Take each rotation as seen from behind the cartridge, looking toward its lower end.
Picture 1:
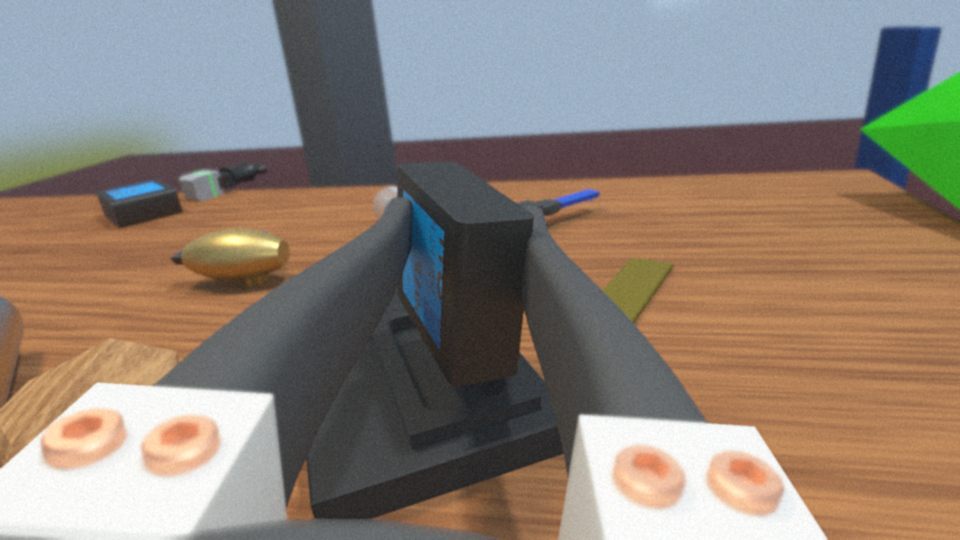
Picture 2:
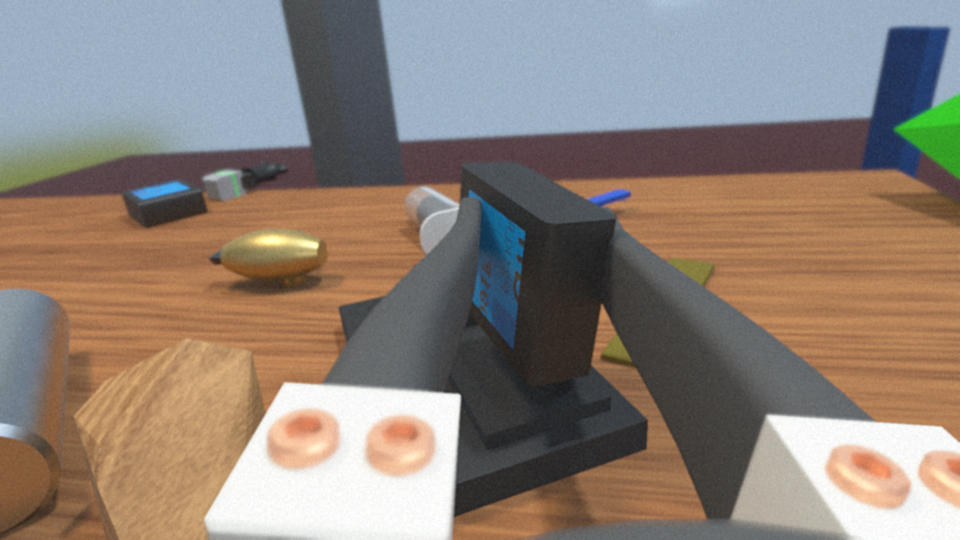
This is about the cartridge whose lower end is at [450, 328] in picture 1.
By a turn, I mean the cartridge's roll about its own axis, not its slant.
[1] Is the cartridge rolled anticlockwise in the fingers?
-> yes

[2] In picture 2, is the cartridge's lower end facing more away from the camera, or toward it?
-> away
